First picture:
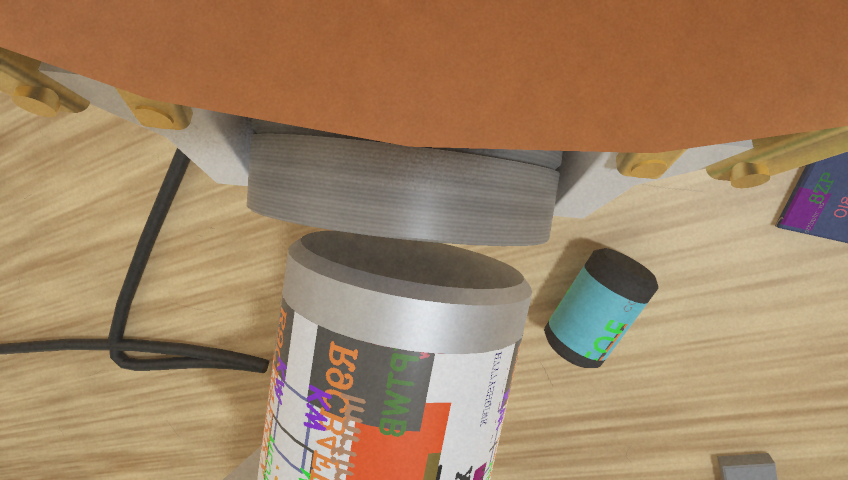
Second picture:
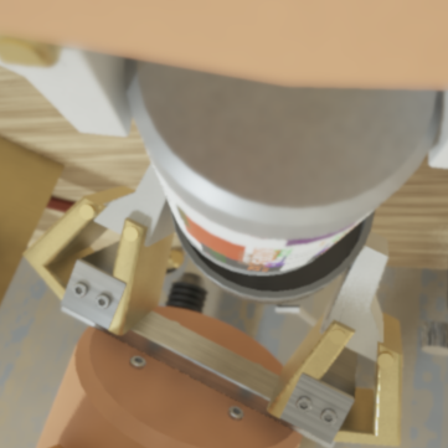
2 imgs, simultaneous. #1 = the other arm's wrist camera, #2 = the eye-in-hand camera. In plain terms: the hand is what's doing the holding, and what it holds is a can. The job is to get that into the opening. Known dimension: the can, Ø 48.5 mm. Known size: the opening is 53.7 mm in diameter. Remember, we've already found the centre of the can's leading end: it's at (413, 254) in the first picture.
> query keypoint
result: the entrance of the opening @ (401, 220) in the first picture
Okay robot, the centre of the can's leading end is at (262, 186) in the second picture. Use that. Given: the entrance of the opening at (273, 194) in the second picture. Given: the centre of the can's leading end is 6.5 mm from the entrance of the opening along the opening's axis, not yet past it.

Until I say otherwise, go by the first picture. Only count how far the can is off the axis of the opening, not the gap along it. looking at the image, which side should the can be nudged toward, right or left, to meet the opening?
left
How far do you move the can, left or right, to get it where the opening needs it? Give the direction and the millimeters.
3.3 mm left
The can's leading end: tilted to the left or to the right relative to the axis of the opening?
Right
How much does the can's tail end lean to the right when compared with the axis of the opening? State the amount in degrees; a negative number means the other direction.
-4
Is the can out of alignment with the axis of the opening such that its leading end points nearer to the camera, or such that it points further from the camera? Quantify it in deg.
Nearer, 1°
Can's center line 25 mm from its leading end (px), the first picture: (393, 368)
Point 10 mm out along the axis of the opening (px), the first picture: (396, 268)
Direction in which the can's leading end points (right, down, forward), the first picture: [0.18, -0.97, -0.15]
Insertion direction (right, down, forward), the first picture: [0.12, -0.98, -0.13]
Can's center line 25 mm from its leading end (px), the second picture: (269, 155)
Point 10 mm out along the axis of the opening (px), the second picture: (274, 184)
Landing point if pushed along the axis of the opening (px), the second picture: (262, 192)
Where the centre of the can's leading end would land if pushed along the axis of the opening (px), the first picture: (417, 222)
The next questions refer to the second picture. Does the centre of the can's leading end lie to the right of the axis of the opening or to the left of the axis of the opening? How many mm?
Left, 3.3 mm
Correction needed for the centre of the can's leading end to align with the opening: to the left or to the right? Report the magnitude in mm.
Right, 3.3 mm
